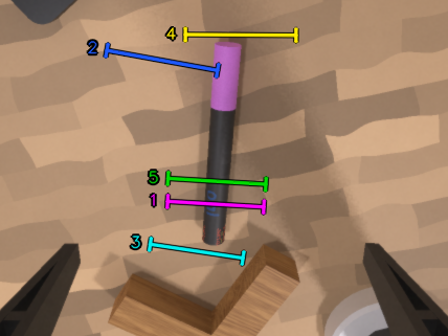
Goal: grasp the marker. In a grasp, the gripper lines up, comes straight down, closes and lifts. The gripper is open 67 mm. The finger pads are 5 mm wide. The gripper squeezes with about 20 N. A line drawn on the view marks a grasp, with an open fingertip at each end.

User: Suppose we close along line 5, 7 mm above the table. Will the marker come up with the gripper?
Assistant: Yes
